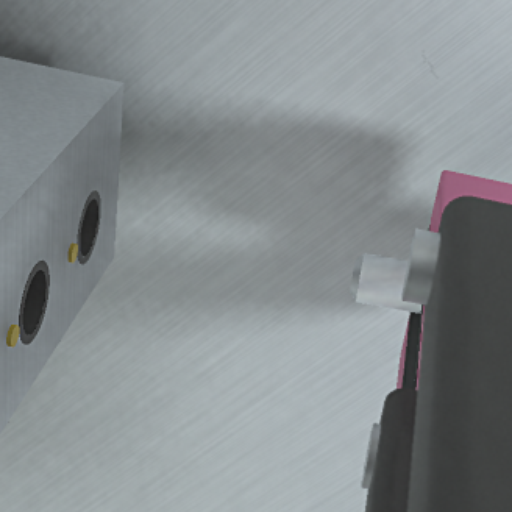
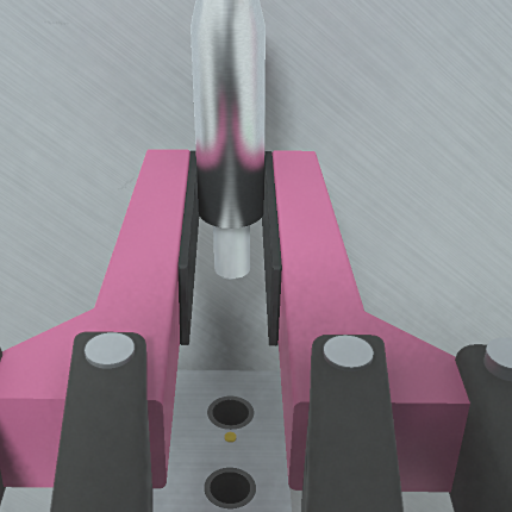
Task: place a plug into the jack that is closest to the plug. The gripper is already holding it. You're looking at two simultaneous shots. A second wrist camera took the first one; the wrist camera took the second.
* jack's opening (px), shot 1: [88, 227]
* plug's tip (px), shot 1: [353, 276]
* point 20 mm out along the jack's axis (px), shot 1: [275, 264]
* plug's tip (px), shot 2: [232, 272]
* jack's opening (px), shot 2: [230, 412]
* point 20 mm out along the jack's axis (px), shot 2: [231, 319]
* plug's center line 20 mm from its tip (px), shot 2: [230, 156]
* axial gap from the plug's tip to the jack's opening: 28.4 mm
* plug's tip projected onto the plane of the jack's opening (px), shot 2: [230, 409]
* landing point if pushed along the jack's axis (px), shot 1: [91, 224]
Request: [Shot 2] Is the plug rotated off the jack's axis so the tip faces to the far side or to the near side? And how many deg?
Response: 0.7° to the far side
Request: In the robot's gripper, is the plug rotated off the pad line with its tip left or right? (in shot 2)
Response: right
